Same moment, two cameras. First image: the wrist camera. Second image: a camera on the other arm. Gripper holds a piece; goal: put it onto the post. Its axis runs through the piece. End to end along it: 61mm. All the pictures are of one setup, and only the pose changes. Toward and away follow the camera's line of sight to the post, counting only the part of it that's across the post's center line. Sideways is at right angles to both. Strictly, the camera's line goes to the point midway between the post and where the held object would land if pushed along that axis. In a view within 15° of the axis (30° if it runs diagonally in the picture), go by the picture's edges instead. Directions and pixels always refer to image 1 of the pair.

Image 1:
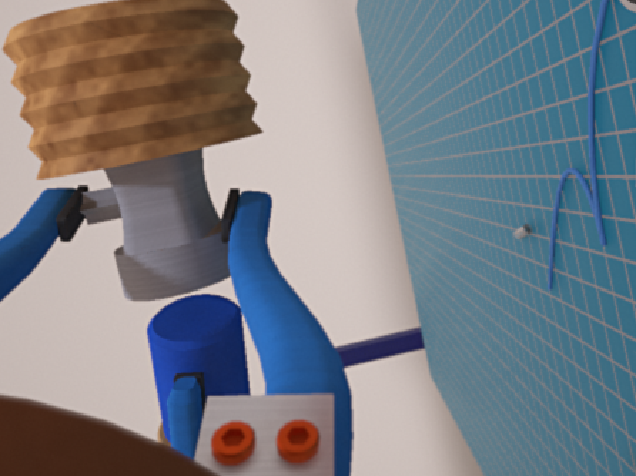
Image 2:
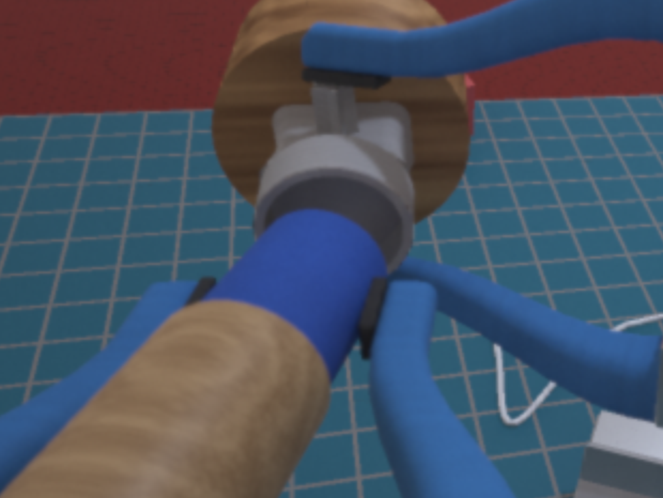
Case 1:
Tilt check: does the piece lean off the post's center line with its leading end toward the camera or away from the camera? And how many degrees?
Toward, 17°
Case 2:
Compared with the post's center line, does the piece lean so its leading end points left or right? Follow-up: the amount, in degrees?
Right, 5°
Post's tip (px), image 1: (194, 316)

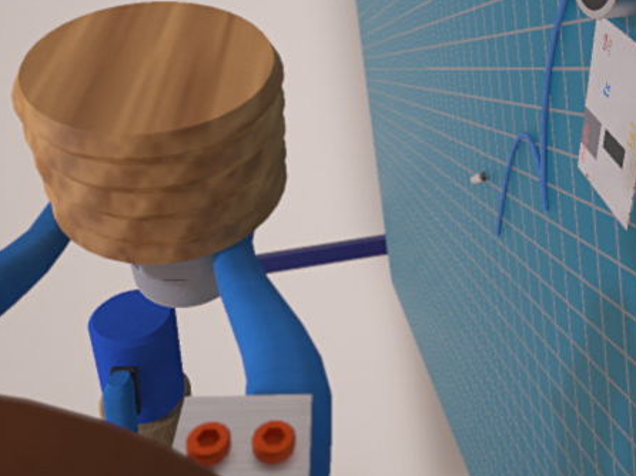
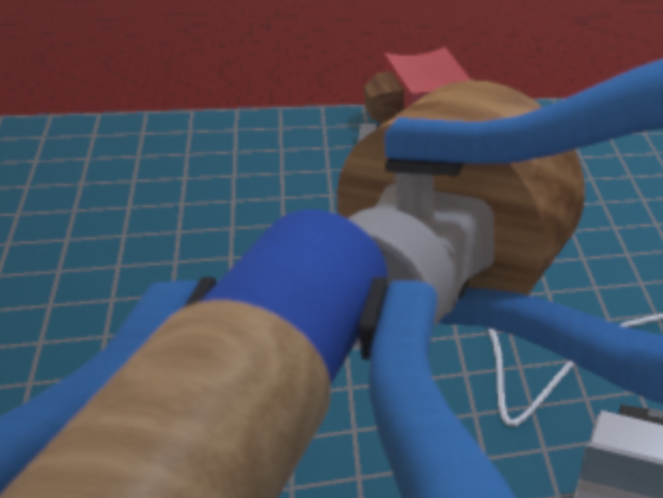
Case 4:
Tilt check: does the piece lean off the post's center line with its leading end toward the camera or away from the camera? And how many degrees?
Away, 11°
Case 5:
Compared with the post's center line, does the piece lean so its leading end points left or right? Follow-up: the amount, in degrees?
Right, 4°
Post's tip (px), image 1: (132, 313)

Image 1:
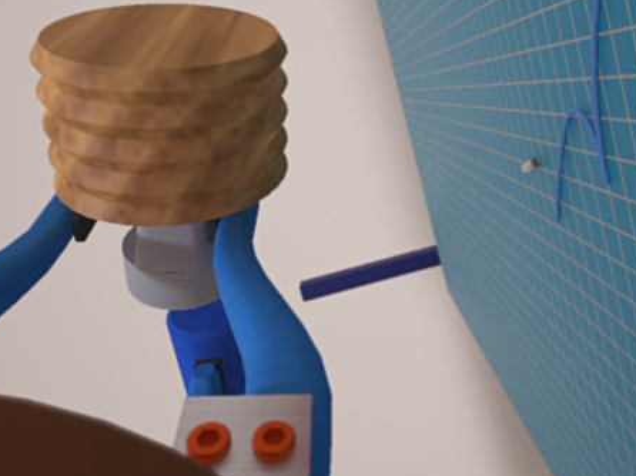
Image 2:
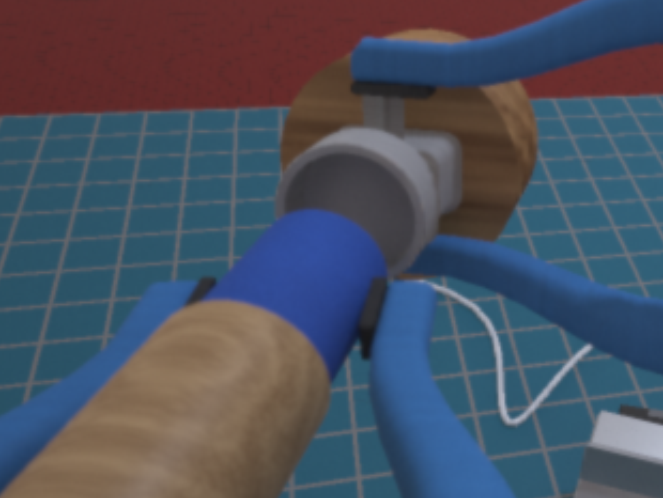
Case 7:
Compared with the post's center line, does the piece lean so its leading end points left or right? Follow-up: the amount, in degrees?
Left, 7°
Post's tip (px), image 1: (208, 305)

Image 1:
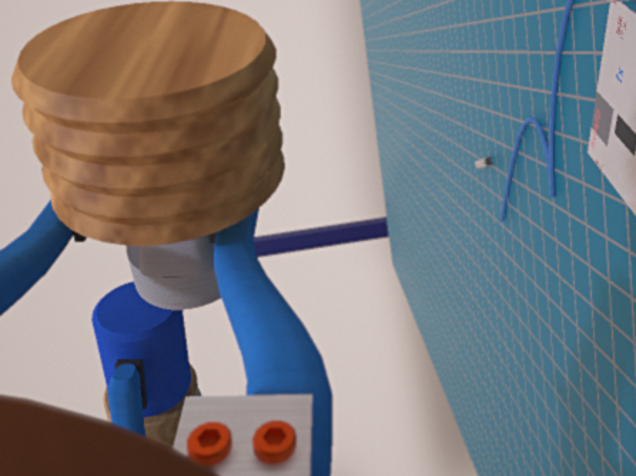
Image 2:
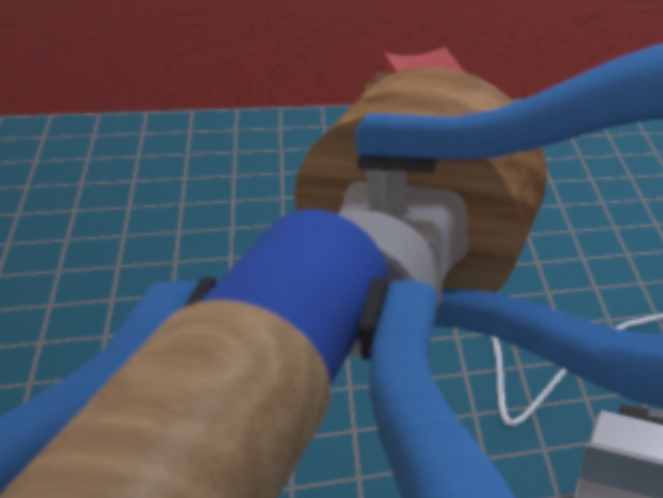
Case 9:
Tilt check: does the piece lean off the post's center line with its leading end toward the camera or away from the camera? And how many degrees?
Away, 1°
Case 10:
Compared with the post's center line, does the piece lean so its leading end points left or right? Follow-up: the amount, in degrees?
Right, 3°
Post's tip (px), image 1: (137, 305)

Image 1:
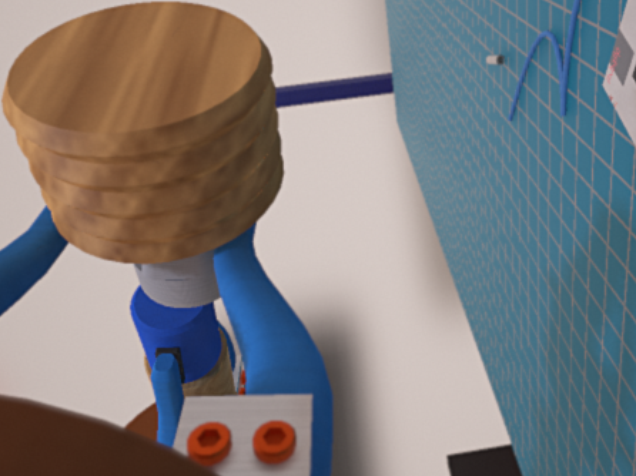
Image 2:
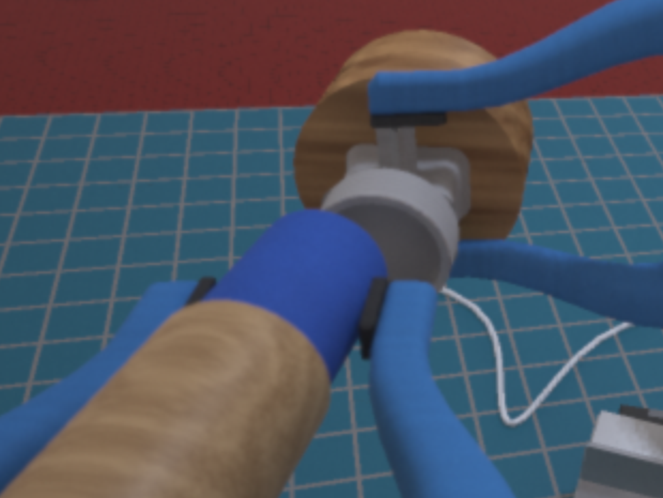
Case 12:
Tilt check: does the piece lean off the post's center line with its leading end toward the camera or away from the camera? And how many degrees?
Toward, 6°
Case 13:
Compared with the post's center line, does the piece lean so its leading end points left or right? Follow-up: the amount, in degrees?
Right, 2°
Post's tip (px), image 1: (170, 297)

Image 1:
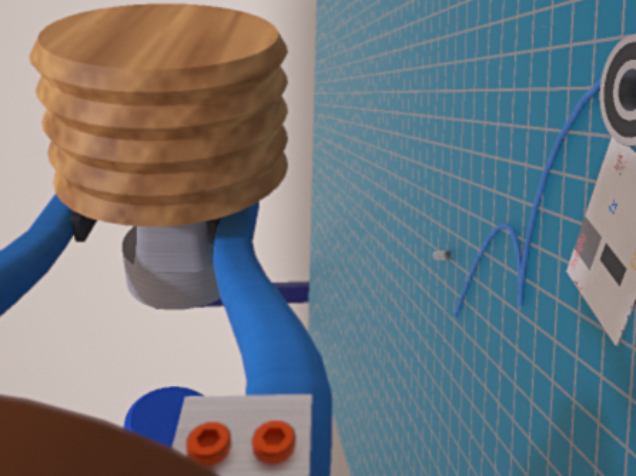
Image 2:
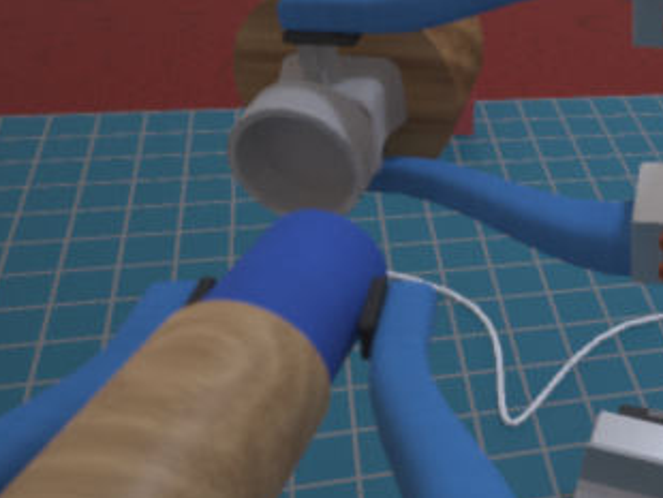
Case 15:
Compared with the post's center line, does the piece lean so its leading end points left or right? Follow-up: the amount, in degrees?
Right, 11°
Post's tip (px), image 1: (172, 417)
